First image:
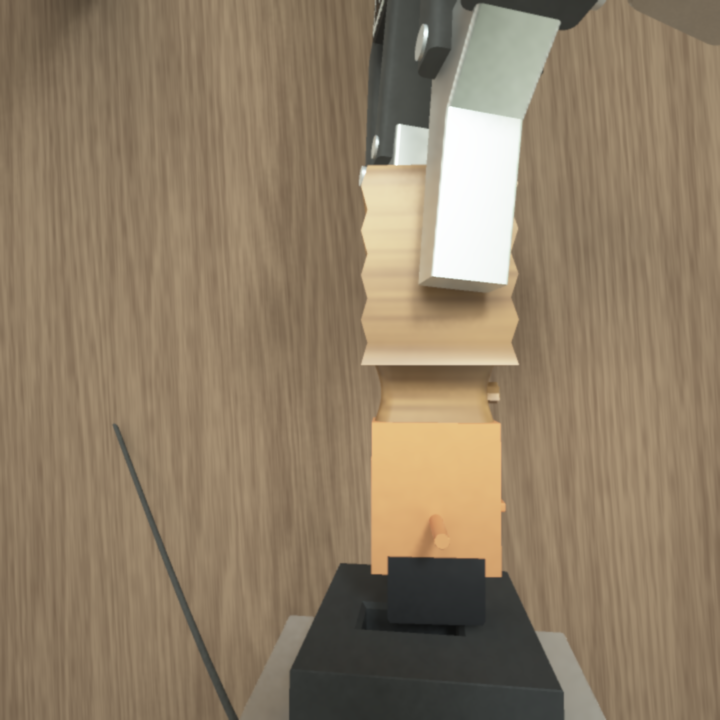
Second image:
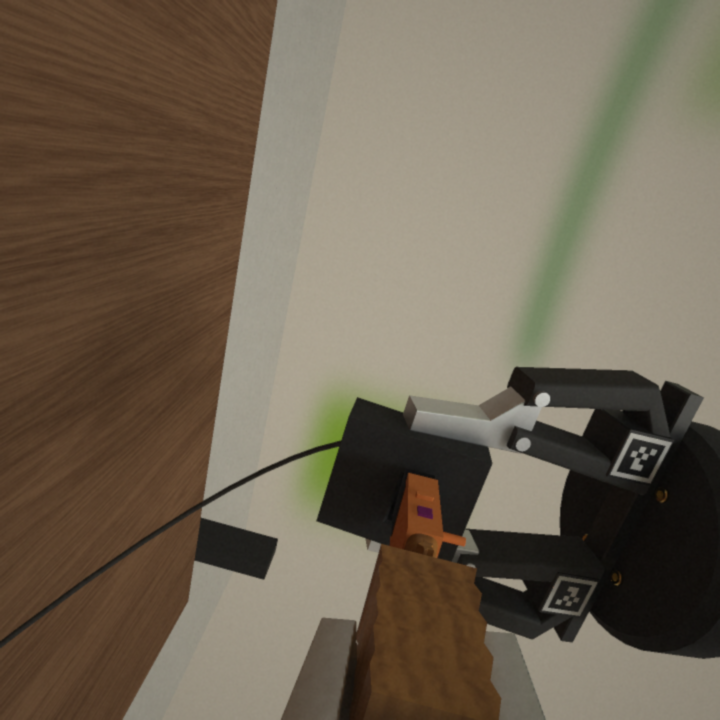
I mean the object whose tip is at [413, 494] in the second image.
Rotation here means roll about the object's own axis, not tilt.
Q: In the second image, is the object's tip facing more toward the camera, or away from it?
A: away
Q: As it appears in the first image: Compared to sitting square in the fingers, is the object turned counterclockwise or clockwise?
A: clockwise
